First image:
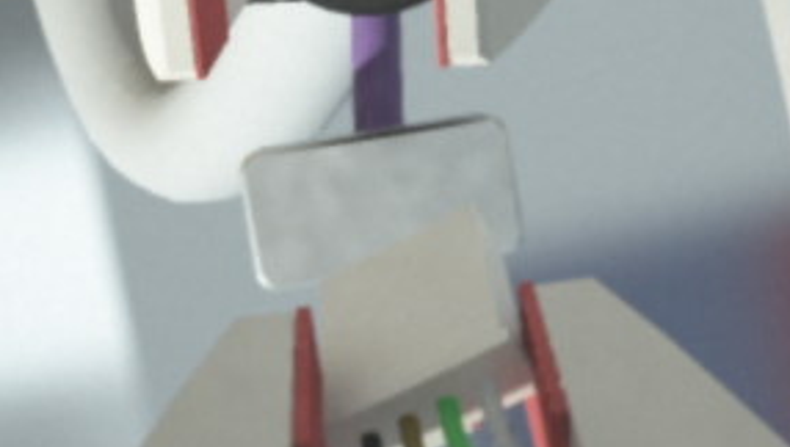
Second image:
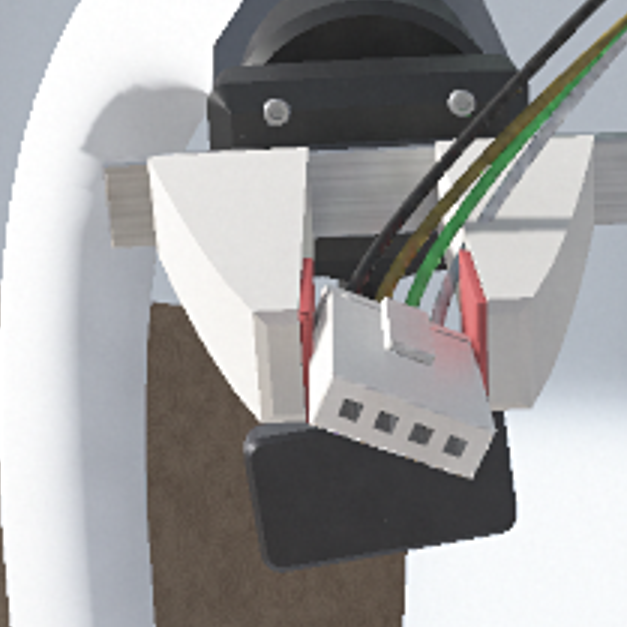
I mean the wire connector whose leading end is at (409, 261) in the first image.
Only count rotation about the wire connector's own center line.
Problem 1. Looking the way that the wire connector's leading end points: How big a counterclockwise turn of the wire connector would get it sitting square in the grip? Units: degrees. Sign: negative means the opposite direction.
-25
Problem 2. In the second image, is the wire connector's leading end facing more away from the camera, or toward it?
toward
